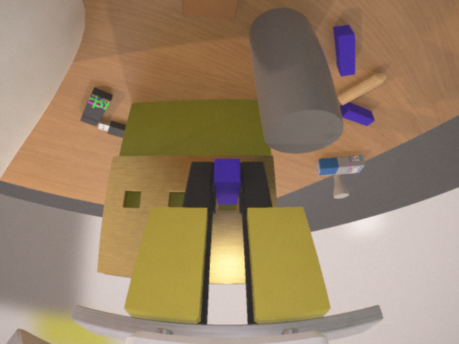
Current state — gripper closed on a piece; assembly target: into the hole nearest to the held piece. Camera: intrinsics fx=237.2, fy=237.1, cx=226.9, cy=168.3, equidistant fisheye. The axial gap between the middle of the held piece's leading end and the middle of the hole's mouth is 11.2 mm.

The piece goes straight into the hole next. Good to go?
Yes. It's lined up and straight, so guide it straight in.

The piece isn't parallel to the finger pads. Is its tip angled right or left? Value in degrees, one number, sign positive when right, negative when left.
0

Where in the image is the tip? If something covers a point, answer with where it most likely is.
(227, 195)

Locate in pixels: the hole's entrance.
(227, 200)

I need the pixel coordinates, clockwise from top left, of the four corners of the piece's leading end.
(217, 186), (236, 186), (237, 204), (217, 204)

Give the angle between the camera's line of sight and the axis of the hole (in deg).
16°

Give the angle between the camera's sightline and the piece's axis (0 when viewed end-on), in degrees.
17°

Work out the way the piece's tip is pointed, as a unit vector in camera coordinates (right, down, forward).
[0.00, 0.40, 0.92]

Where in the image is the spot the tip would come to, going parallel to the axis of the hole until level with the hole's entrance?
(227, 200)
